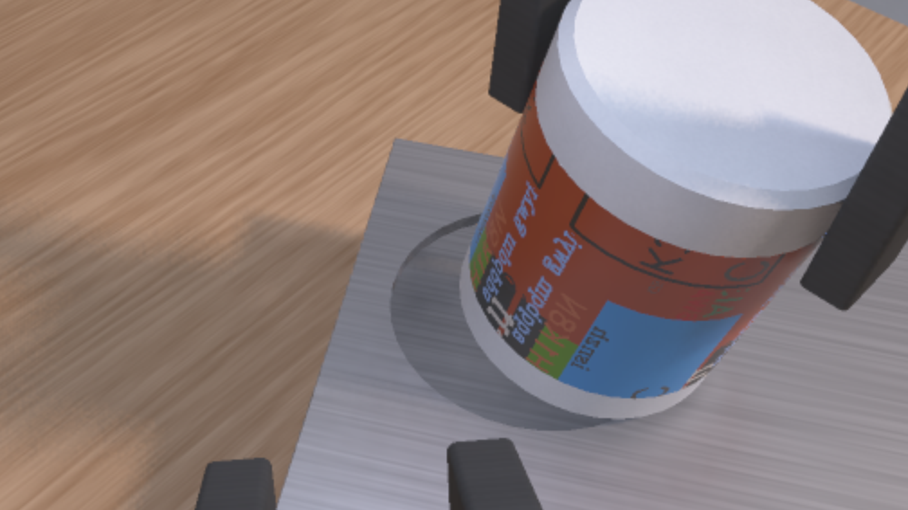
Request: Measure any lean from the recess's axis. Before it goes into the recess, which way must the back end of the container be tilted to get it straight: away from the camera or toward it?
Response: The back end must be tilted 2.0° away from the camera.

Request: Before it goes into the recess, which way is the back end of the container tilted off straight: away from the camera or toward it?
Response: The back end is tilted 2.0° toward the camera.

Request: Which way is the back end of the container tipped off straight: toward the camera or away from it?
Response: The back end is tipped toward the camera.

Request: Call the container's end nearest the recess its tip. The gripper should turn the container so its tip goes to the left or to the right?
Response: So the tip goes to the right.

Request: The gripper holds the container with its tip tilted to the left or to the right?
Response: The tip is tilted to the left.

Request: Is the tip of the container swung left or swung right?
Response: It's swung left.

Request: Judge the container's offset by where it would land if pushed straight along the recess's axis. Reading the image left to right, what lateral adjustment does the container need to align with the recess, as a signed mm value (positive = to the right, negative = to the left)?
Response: -10 mm

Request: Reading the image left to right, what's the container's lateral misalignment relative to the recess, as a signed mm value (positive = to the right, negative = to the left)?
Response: +10 mm
